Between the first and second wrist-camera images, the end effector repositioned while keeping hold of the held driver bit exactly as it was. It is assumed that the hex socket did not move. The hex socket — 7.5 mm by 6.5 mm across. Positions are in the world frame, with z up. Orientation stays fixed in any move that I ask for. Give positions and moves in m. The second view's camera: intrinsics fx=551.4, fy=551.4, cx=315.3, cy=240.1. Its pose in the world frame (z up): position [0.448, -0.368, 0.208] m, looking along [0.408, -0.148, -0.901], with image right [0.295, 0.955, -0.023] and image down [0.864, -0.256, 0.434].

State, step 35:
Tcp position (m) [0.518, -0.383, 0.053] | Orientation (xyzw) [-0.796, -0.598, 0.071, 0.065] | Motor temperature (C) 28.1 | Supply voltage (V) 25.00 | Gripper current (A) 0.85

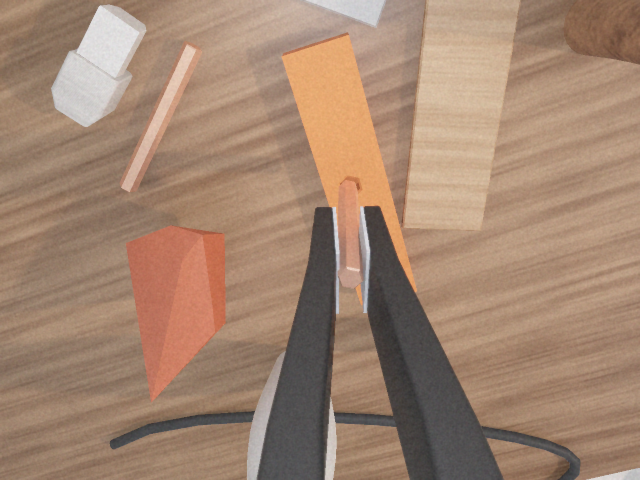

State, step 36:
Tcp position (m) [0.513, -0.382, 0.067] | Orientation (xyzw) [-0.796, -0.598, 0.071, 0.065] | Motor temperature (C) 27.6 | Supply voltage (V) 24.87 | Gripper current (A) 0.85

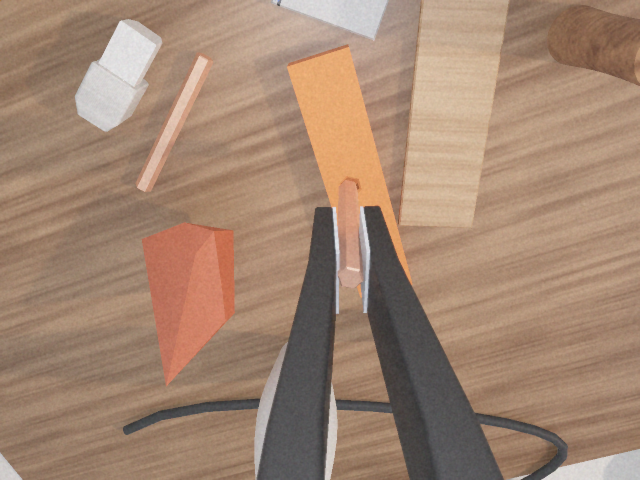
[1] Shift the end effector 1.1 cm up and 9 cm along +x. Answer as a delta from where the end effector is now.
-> [0.090, 0.000, 0.011]
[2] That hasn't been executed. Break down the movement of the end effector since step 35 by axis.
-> [-0.005, 0.001, 0.014]
